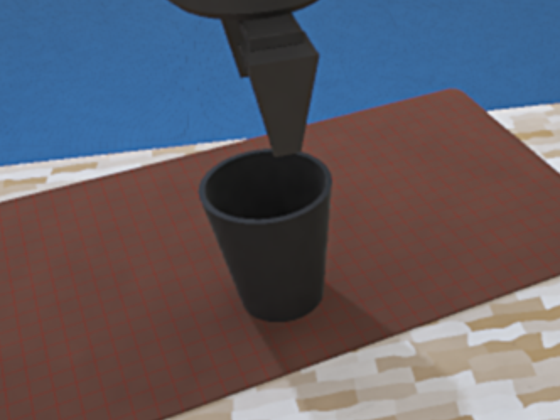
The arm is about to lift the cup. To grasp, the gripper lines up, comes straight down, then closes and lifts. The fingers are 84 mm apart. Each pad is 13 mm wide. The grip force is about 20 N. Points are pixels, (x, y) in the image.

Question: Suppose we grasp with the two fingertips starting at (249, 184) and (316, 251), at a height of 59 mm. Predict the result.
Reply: It's held firmly, and lifts cleanly.
